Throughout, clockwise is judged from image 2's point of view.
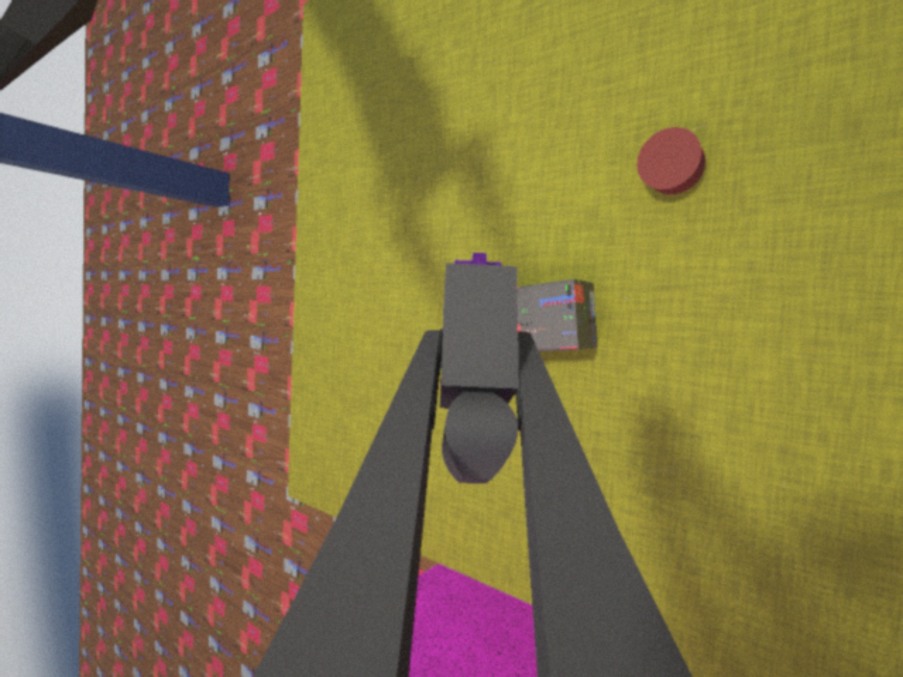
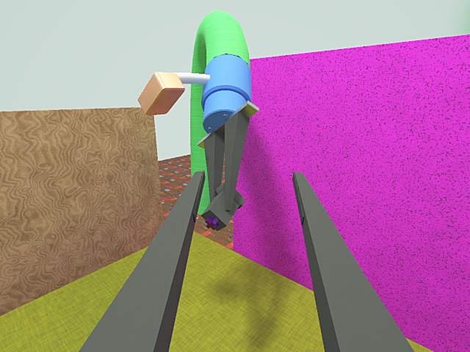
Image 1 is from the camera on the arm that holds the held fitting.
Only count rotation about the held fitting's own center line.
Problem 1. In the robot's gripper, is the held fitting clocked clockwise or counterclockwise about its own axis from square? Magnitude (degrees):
5.0° counterclockwise
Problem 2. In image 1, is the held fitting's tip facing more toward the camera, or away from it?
Away
